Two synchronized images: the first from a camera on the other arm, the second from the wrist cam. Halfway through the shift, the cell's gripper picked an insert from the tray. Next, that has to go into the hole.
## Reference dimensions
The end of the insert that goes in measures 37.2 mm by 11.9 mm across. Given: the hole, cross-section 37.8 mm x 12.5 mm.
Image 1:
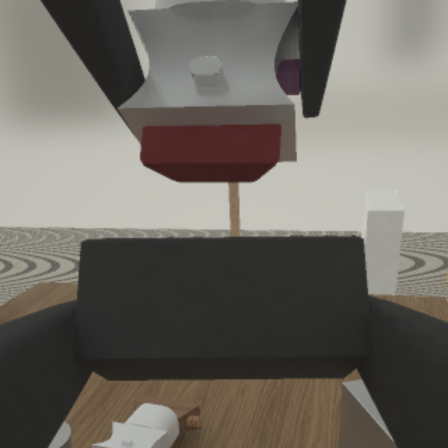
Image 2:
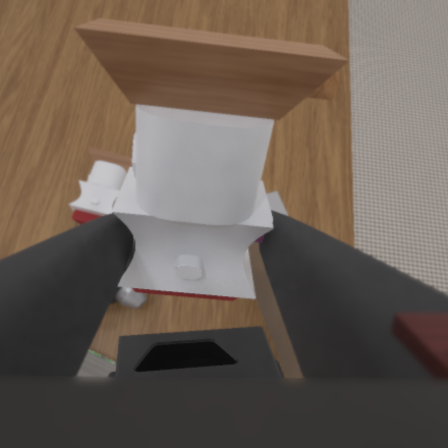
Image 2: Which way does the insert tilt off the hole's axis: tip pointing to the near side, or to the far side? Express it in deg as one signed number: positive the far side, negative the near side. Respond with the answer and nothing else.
6.3
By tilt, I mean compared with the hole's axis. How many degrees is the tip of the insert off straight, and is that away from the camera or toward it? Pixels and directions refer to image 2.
6.3°, away from the camera
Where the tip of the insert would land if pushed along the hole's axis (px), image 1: (211, 270)
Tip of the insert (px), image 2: (185, 285)
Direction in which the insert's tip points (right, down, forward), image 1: [-0.06, 0.99, -0.13]
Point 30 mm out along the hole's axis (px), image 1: (208, 153)
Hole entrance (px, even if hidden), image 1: (207, 261)
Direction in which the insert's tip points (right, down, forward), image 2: [-0.10, 0.80, 0.59]
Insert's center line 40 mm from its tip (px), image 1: (221, 38)
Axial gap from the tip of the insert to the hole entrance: 28 mm
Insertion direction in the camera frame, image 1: [0.01, 0.97, -0.24]
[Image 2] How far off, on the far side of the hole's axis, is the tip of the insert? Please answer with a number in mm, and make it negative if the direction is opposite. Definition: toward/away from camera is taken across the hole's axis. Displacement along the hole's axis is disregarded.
6
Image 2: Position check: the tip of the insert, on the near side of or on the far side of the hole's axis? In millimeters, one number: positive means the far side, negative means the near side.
6
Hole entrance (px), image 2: (185, 353)
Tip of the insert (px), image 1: (211, 173)
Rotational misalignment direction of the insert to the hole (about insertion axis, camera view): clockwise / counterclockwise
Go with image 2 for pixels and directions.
clockwise
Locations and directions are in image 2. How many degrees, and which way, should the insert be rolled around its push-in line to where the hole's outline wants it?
7.4° counterclockwise.
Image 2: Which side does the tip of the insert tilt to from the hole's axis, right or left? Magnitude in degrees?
Left, 4.8°
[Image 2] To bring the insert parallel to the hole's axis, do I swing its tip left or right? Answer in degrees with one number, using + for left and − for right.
-4.8
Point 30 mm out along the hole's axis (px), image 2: (185, 292)
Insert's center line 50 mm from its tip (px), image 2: (200, 155)
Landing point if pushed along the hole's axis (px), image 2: (185, 342)
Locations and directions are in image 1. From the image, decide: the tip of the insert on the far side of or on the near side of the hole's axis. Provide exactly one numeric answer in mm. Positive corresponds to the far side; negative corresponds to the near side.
6
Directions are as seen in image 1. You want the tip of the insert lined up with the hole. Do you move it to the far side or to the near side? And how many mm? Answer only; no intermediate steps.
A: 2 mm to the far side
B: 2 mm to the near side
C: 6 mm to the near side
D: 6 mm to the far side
C
